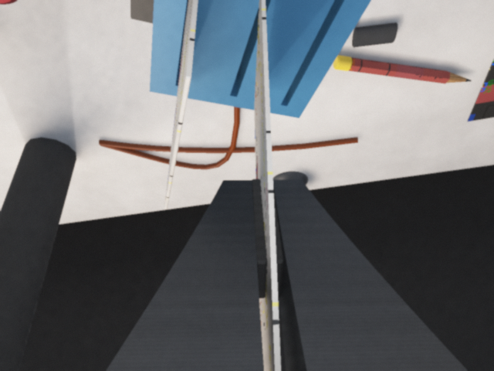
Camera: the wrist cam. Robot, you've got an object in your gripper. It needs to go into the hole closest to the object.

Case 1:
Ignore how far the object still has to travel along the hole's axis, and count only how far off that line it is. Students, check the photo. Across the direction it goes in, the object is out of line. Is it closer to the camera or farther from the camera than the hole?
Closer
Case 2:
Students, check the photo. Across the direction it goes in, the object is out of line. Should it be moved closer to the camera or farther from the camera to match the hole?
Farther
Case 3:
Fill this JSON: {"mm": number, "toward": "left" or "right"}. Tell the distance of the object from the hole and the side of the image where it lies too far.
{"mm": 1.2, "toward": "right"}
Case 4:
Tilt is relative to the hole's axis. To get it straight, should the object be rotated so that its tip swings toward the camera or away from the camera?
Away from the camera
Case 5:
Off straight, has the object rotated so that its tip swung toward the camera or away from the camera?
Toward the camera
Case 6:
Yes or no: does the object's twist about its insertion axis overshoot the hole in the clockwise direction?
No
